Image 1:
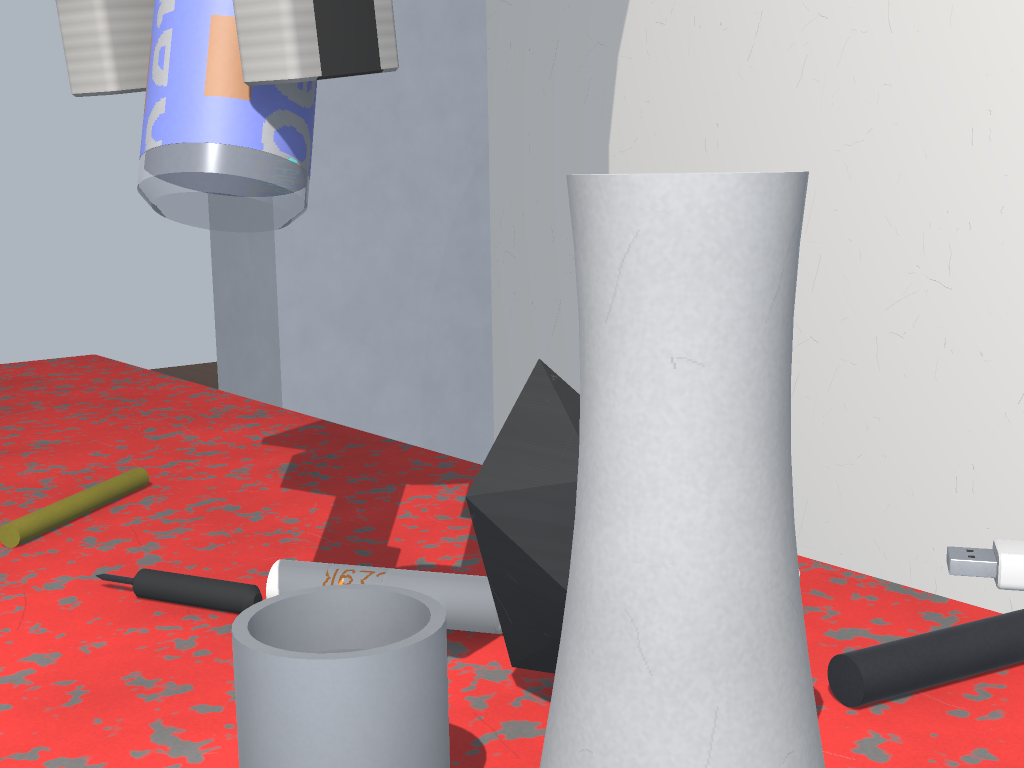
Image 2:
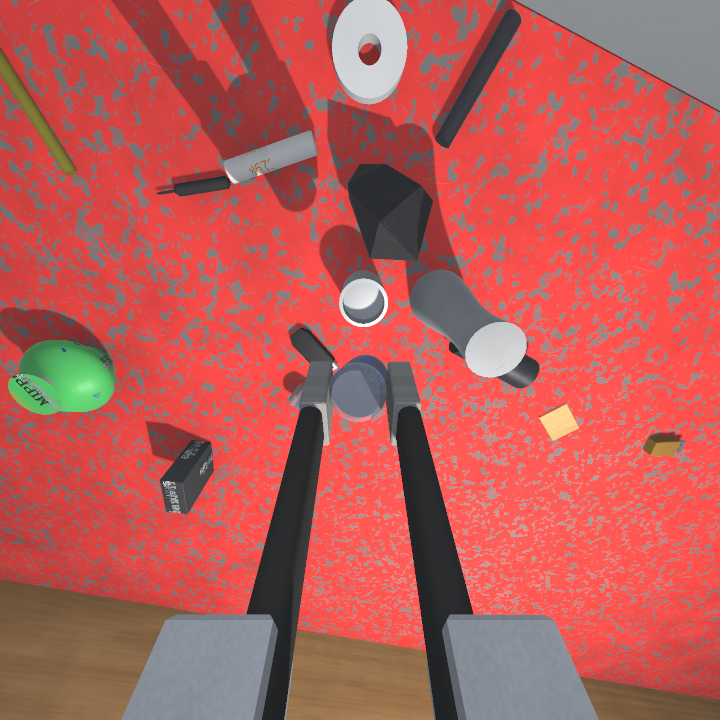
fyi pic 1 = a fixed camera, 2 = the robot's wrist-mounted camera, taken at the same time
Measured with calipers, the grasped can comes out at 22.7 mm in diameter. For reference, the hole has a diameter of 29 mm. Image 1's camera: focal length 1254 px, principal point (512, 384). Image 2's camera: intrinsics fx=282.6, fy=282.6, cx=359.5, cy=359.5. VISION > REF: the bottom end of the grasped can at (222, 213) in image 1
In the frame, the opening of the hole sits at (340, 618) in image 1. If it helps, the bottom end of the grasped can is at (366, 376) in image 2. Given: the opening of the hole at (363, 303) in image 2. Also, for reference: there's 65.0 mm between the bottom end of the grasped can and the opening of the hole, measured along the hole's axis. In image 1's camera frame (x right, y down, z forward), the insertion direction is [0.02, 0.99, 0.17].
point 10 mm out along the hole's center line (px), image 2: (363, 307)
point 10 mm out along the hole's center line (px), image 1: (337, 558)
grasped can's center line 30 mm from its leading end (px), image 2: (359, 389)
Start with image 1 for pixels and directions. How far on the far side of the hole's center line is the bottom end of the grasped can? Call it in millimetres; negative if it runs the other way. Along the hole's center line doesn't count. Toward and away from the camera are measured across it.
-16
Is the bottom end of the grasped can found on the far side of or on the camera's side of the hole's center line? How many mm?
camera's side, 16 mm
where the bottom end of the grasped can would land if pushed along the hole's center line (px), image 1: (246, 665)
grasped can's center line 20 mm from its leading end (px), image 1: (234, 74)
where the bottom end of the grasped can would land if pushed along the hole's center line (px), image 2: (364, 333)
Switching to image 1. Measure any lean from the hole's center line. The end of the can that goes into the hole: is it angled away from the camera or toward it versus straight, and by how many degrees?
Toward the camera, 18°
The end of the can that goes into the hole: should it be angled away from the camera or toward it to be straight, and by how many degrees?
Away from the camera, 18°
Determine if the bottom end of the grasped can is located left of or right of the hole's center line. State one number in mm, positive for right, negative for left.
-14
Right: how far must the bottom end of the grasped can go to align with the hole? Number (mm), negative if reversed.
14
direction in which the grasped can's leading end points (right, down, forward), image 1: [-0.05, 0.99, -0.16]
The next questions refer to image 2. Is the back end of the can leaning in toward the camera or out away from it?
toward
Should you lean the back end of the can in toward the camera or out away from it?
away
